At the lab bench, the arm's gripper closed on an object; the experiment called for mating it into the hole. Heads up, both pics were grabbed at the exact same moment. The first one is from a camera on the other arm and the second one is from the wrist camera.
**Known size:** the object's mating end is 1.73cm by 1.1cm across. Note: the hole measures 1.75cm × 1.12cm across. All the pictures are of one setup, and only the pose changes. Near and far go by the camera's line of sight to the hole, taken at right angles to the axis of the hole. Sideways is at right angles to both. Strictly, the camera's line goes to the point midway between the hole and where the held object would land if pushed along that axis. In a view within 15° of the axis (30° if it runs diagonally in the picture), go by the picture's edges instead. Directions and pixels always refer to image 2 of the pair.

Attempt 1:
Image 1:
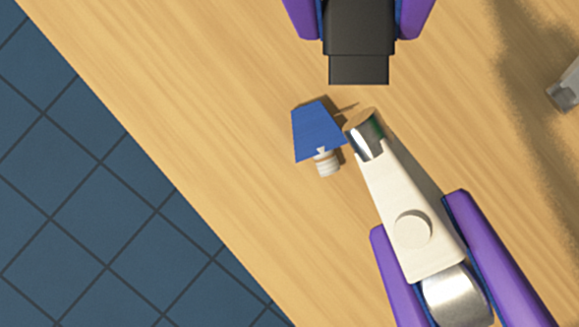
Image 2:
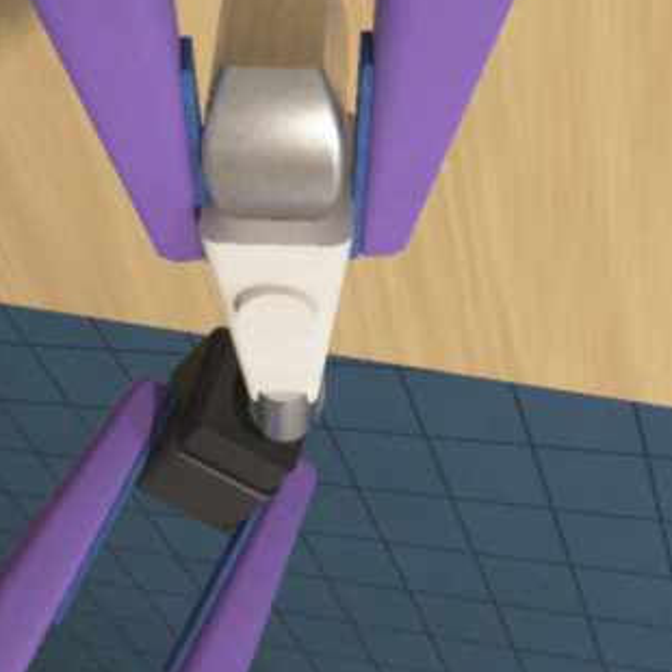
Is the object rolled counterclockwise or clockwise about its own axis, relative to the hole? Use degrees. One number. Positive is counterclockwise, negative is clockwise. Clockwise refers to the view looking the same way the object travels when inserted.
+11
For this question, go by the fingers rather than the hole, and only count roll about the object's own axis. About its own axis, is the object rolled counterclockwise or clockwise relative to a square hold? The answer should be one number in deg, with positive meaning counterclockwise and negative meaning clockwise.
-4
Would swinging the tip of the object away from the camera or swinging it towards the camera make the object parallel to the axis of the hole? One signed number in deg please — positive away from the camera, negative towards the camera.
-11
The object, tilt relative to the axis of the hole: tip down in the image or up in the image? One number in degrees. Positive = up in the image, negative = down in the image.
-29
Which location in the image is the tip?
[286, 396]
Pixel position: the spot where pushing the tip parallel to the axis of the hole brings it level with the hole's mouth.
[256, 421]
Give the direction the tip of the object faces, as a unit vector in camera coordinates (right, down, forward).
[0.02, 0.65, 0.76]

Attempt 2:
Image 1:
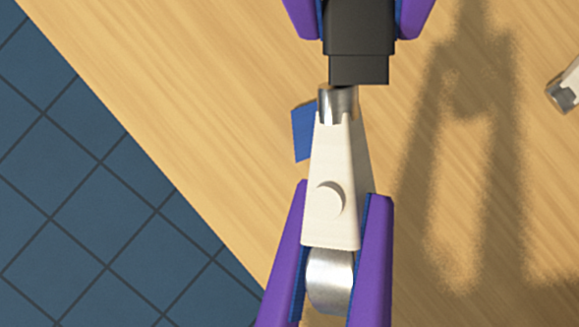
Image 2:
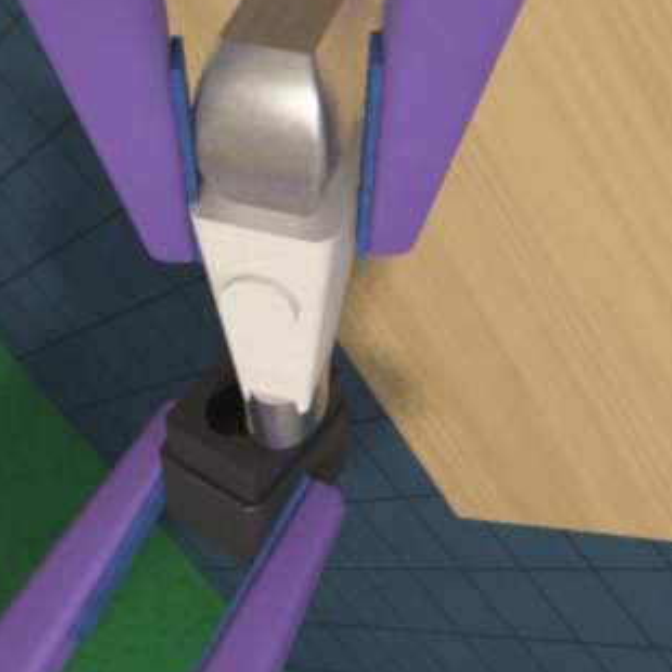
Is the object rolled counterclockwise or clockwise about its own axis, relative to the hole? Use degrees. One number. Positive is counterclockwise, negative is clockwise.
+18
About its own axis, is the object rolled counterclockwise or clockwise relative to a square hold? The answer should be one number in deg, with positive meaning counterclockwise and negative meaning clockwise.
-19
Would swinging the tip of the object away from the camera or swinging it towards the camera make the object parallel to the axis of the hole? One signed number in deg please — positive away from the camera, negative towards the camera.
+4
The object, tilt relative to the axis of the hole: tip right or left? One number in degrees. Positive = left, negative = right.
+1
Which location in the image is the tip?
[287, 407]
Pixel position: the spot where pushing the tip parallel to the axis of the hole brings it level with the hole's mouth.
[287, 410]
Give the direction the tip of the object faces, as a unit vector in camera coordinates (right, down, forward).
[0.01, 0.70, 0.71]

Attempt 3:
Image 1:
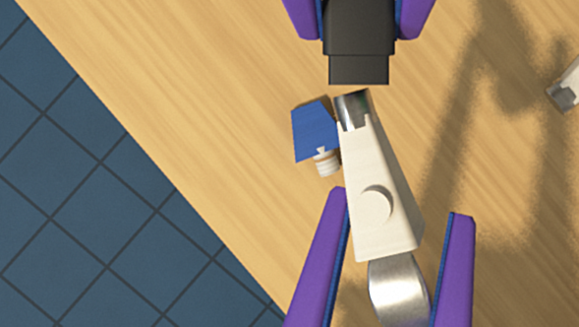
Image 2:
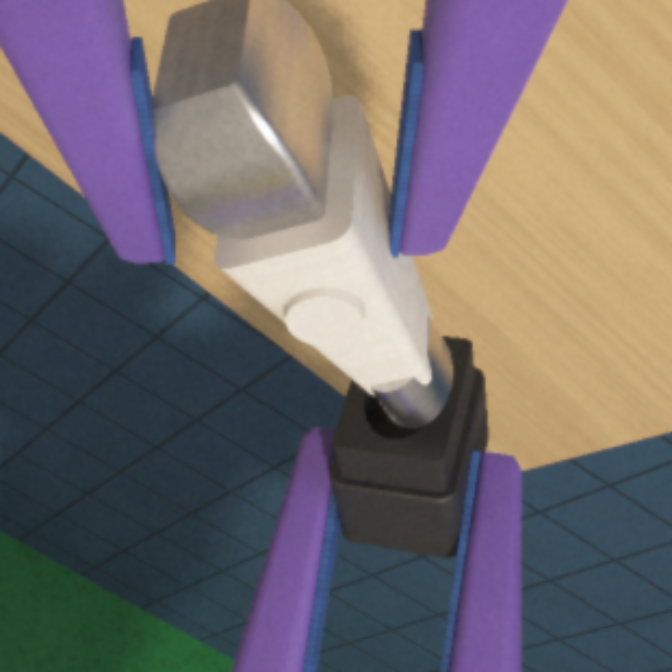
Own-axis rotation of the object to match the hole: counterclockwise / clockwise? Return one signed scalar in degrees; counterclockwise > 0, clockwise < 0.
-11
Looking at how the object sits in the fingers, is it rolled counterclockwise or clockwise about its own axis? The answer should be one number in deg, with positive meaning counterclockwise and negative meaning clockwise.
-7
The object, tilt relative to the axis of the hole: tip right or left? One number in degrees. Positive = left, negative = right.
-17
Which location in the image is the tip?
[418, 380]
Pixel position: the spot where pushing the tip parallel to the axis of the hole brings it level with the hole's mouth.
[420, 394]
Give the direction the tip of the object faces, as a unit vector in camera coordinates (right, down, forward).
[0.44, 0.58, 0.69]

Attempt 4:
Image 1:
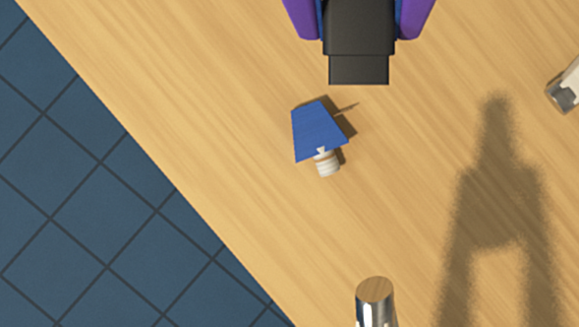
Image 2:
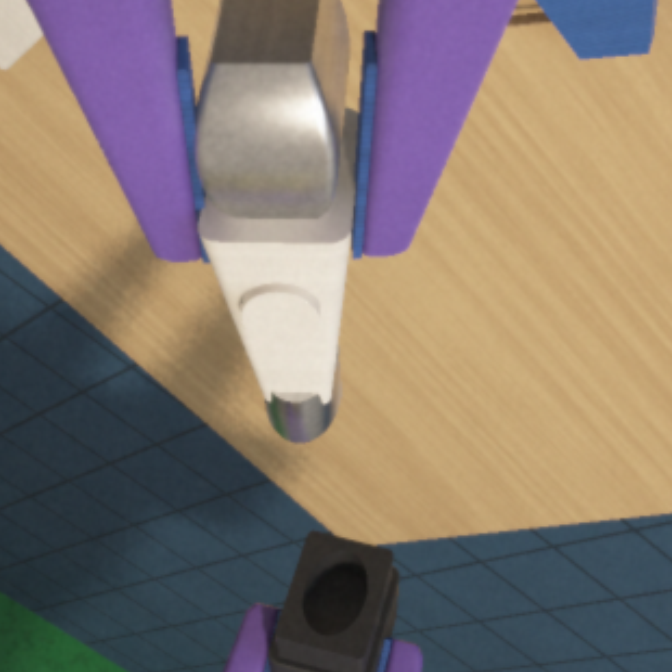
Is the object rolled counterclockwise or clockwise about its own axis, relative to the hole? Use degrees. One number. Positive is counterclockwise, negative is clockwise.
+11
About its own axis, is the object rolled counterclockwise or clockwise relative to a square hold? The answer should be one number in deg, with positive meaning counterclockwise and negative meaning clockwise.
-7
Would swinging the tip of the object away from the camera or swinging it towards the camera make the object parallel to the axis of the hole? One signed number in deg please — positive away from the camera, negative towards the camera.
+3
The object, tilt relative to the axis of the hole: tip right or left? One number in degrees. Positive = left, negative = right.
-2
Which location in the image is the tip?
[303, 398]
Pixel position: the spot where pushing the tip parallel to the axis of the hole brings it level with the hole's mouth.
[309, 593]
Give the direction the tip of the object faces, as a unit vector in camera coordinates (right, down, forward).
[0.08, 0.66, 0.75]

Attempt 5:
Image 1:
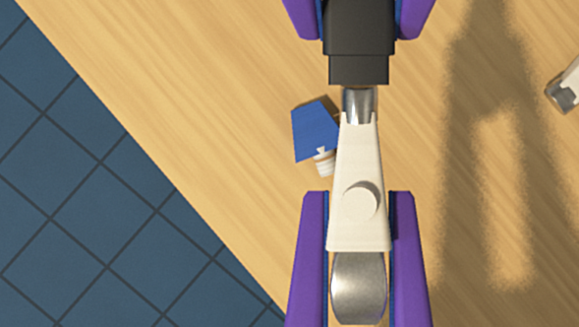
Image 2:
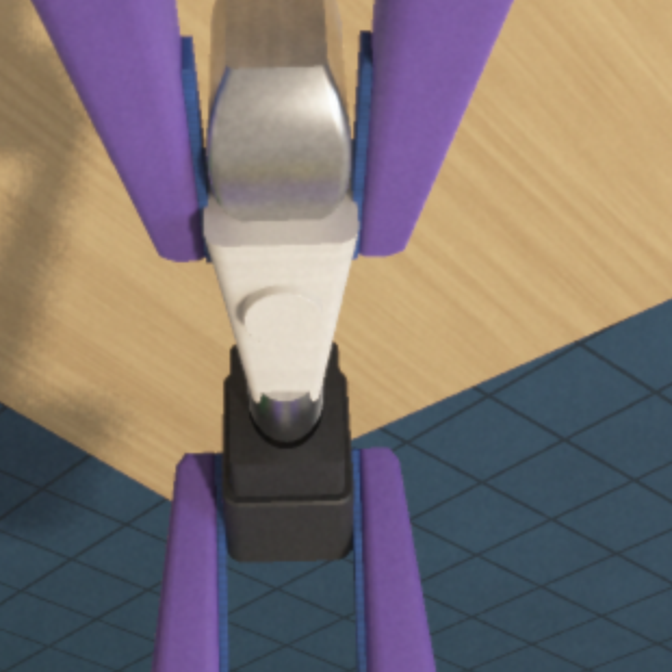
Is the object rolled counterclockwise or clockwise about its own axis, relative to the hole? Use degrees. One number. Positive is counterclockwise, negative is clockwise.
0
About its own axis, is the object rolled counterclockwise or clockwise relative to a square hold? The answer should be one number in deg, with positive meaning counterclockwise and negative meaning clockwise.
0
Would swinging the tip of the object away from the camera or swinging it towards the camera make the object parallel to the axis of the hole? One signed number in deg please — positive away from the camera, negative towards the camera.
0
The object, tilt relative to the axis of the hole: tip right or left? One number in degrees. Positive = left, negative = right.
0
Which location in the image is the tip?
[285, 396]
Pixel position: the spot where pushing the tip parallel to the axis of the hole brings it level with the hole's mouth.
[285, 400]
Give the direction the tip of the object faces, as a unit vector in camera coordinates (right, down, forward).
[0.02, 0.65, 0.76]

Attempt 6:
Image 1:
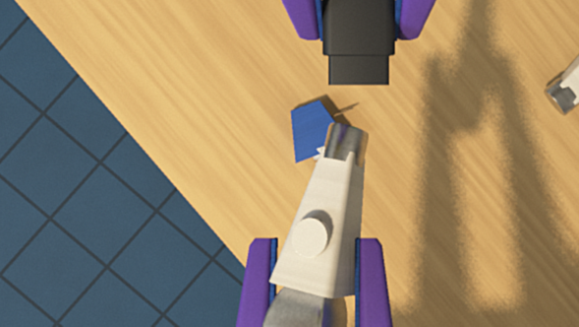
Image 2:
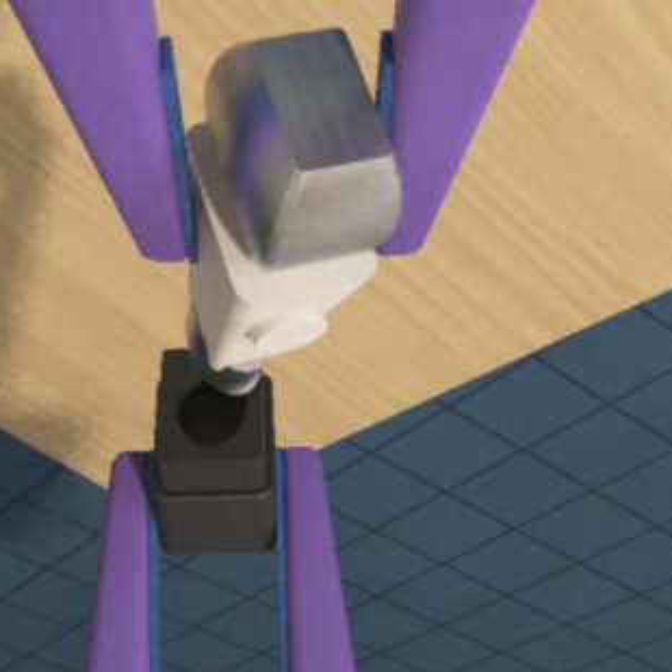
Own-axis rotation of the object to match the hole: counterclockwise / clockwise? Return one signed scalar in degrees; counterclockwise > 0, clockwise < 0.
-19
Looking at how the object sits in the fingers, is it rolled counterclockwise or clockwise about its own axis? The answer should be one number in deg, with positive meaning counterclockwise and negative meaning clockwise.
+17
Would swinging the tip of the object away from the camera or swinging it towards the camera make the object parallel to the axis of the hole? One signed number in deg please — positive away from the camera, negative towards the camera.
-19
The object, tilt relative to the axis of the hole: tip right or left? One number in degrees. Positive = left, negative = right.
+11
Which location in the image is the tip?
[223, 343]
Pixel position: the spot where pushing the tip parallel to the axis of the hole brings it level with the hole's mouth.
[227, 401]
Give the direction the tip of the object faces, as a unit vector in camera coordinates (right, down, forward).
[-0.19, 0.39, 0.90]
